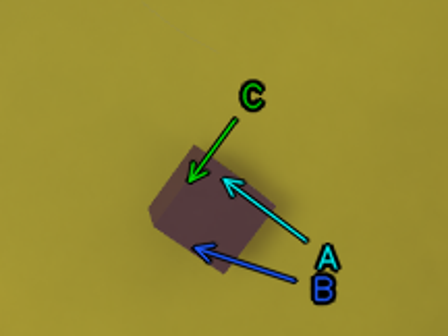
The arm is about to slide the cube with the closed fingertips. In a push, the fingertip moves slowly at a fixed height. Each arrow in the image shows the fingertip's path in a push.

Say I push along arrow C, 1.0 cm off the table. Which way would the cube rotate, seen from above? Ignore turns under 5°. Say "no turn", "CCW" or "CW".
CCW
